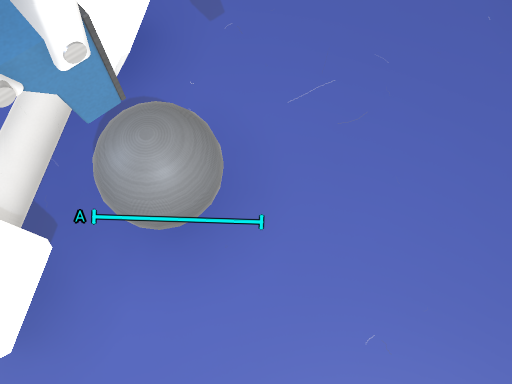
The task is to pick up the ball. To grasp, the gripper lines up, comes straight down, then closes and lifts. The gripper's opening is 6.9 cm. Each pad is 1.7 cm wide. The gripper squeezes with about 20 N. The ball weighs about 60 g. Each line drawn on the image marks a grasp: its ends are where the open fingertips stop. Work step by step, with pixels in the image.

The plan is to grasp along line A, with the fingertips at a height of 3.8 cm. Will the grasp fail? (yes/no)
Open fingertips: (94, 216) and (261, 222)
Way in: clear.
The fingers overlap it by 1.1 cm from their tips.
They only catch its edge, so the first finger pushes it aside.
Answer: yes
